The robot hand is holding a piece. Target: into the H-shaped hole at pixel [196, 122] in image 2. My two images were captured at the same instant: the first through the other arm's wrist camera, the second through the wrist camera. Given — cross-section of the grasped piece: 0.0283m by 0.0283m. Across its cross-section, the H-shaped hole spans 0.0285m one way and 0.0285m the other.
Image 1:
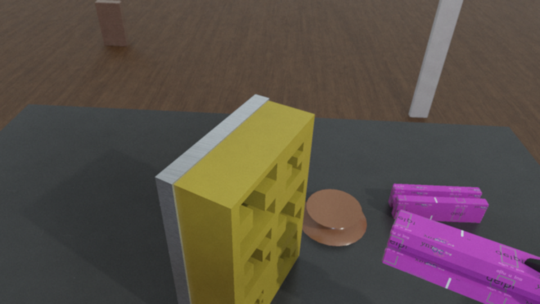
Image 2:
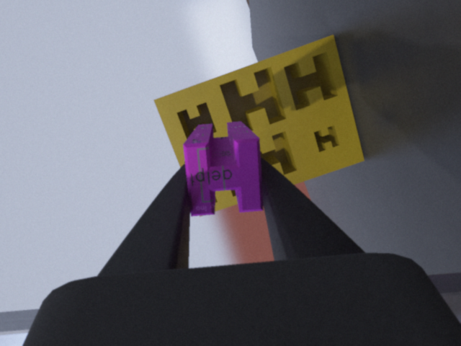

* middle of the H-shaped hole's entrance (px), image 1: [294, 166]
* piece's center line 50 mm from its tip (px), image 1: [467, 263]
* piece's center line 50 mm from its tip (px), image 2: [222, 156]
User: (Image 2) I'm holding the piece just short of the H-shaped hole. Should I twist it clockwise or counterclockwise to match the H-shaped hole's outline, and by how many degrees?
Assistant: Counterclockwise, 15 degrees.
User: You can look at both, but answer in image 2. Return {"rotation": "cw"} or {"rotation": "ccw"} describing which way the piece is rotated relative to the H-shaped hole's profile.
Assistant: {"rotation": "cw"}
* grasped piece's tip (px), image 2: [221, 143]
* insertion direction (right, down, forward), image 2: [-0.03, -0.24, 0.97]
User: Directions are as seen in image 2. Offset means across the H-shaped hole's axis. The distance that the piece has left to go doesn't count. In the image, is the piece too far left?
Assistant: No
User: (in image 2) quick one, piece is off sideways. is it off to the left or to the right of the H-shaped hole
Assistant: to the right
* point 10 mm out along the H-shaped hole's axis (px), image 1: [306, 170]
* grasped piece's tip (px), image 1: [390, 234]
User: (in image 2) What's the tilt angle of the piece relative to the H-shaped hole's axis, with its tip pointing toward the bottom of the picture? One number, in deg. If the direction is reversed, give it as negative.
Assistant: 1
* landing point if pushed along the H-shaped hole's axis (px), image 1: [285, 194]
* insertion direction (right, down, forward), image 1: [-0.88, -0.30, 0.37]
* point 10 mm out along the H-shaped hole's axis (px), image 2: [196, 123]
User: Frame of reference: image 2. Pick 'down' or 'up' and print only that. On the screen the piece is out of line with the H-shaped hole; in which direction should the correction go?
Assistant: up
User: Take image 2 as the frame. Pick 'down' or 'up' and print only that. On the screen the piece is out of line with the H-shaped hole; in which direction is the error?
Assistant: down
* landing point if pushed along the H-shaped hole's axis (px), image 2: [220, 130]
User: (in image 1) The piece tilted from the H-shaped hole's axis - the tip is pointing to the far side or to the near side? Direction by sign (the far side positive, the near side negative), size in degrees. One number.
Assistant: -1
